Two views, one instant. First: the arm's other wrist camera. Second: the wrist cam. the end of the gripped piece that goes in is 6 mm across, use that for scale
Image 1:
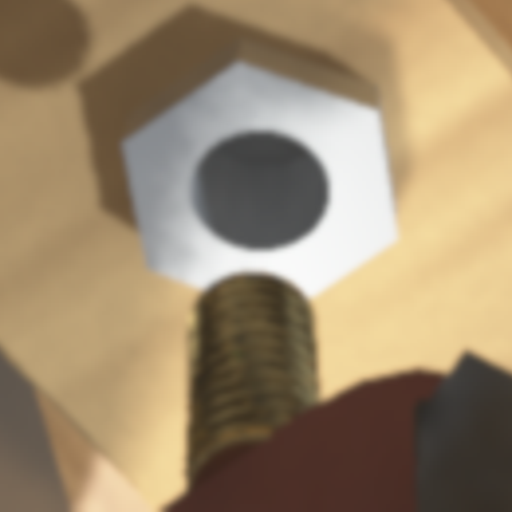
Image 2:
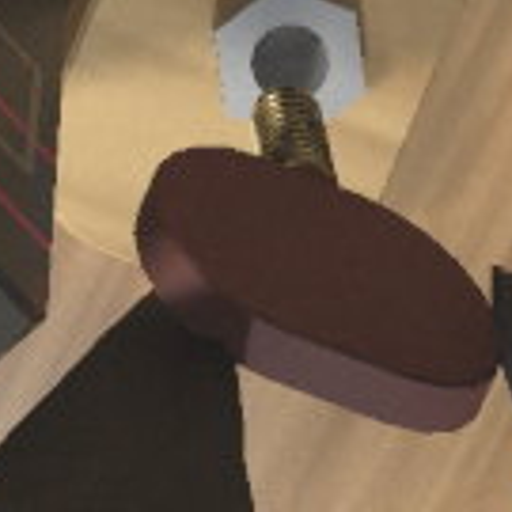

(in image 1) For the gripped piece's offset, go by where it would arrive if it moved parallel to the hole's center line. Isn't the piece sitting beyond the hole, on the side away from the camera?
Yes
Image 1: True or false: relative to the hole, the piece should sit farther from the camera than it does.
False
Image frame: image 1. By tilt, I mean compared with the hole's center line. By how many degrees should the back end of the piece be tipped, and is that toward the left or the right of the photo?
3°, toward the left.
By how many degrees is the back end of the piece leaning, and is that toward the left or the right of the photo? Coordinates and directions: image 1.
3°, toward the right.
